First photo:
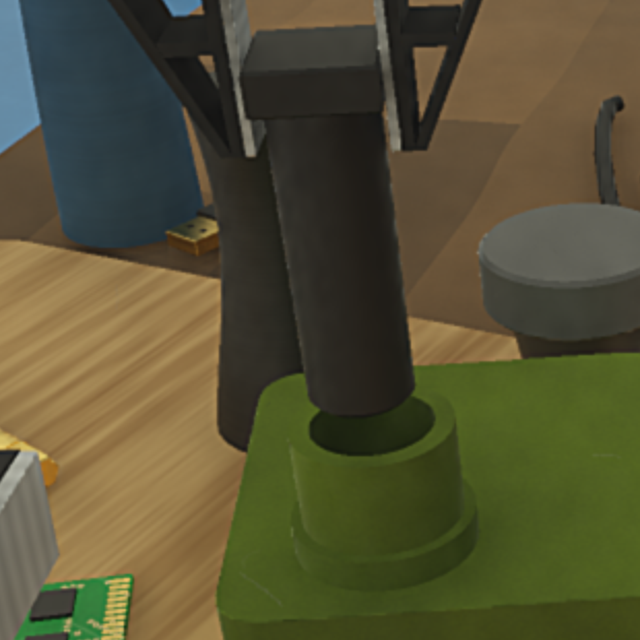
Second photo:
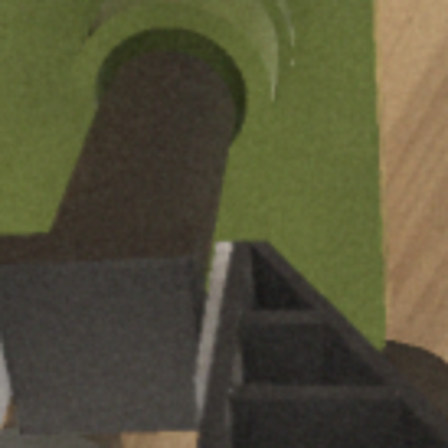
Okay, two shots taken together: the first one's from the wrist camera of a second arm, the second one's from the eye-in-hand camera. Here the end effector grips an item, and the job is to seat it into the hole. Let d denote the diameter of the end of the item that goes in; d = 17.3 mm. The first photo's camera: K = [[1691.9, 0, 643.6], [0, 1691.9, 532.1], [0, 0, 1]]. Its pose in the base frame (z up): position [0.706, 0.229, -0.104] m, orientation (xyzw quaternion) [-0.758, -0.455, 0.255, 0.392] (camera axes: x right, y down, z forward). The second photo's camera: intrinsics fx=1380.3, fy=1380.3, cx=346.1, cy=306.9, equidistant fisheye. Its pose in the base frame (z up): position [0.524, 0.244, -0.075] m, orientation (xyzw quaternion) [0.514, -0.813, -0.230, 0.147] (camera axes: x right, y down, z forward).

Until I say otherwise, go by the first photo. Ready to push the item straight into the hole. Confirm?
Yes. It's lined up and straight, so slide it straight in.
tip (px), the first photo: (362, 395)
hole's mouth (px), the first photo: (371, 423)
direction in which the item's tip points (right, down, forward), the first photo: [0.03, 0.83, 0.56]
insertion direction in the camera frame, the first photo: [0.03, 0.83, 0.56]
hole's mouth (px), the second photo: (169, 100)
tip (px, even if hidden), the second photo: (168, 108)
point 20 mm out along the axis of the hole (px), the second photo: (151, 164)
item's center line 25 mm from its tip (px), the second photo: (143, 196)
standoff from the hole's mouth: 6 mm
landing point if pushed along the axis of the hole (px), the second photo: (173, 90)
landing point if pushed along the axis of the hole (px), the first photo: (367, 427)
